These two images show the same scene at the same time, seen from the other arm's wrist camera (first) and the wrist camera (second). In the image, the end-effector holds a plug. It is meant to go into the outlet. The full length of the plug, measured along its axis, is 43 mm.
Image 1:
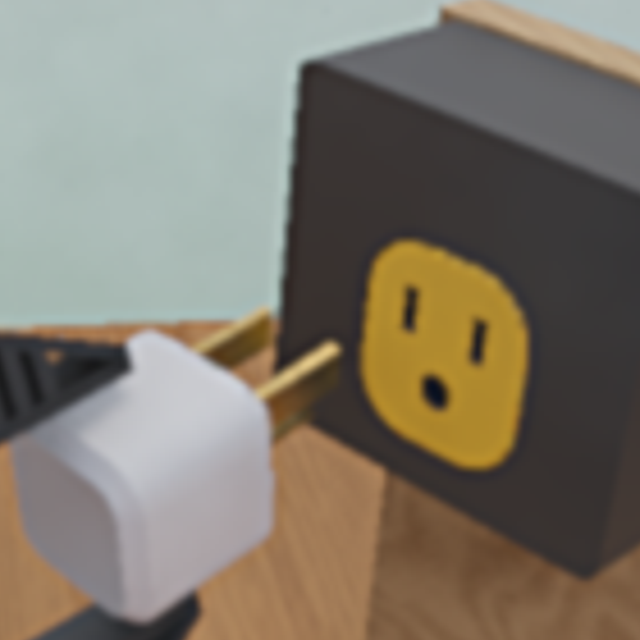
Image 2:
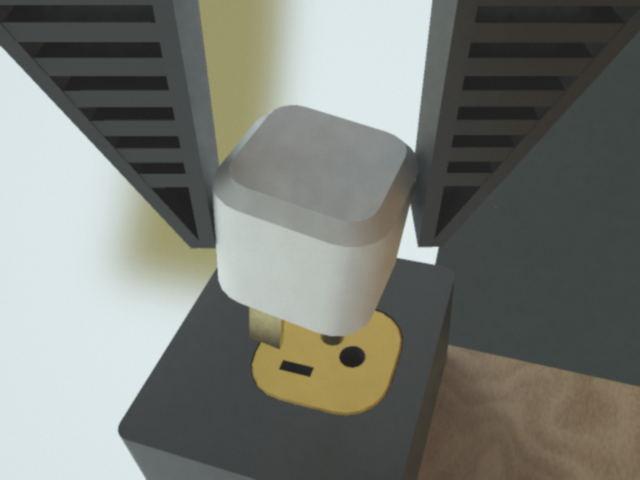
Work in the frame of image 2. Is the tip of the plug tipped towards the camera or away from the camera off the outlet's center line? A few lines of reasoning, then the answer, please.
If it were straight, the plug would be seen about 39° from end-on
It's seen about 35° from end-on
Its tail end leans 39 - 35 = 4° towards the camera, so its tip points away from the camera
=> Away
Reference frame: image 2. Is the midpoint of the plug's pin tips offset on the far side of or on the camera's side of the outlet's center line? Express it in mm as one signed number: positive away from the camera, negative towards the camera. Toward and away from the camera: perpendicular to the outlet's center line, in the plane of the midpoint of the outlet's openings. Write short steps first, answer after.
Image 2: tip at (304, 326), outlet at (327, 350)
Image 1: tip at (302, 373), outlet at (439, 357)
Let g be the gap along the axis, d the offset away from image 2's camera, and s the offset to the right in image 2
s ≈ -4.1 mm
In image 2 it looks 5.3 mm out along the axis: 0.59 g + 0.81 d + 0.02 s = 5.3
In image 1 it looks 18.1 mm out along the axis: 0.71 g - 0.68 d + 0.2 s = 18.1
Solving: g = 19.4 mm, d = -7.5 mm
=> -7.5
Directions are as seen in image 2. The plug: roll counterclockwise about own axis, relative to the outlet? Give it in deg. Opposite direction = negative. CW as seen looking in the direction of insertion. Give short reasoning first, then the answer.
Across its tip, its midline runs from (266, 311) to (343, 341)
Matched to the outlet, that would run from (265, 313) to (343, 339)
So it's rolled about 3° clockwise
=> -3
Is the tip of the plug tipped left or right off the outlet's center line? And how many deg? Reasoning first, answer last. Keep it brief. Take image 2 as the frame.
Tip at (304, 326)
30 mm back along its center line: (314, 218)
If it were straight, that would be at (285, 210)
The difference has a component of 28.0 px right
At about 6.19 px/mm, that's 28.0 / 6.19 = 4.5 mm
Its tail end leans asin(4.5 / 30) = 9° that way, so its tip points left
=> 9° left
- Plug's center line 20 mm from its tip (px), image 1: (197, 440)
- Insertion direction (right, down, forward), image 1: [0.69, -0.27, 0.67]
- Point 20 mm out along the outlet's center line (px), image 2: (320, 292)
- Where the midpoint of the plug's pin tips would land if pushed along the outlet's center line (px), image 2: (313, 382)
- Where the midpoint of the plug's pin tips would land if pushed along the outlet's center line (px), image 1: (395, 332)
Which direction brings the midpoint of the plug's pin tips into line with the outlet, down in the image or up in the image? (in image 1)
Down
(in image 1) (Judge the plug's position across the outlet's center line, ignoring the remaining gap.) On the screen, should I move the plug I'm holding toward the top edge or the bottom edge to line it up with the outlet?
bottom
